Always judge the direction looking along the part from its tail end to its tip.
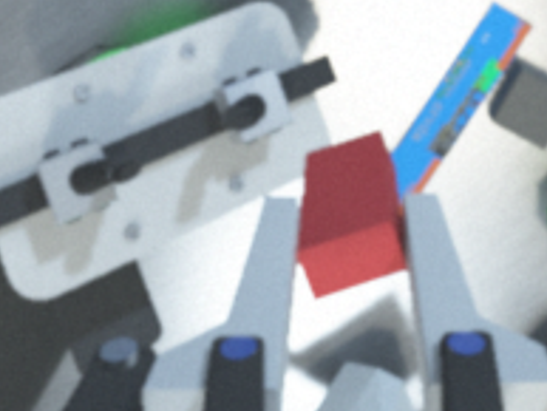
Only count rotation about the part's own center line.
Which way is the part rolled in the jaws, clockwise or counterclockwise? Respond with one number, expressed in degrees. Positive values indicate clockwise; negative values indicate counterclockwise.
-18.8
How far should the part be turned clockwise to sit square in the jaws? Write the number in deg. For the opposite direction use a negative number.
18.8
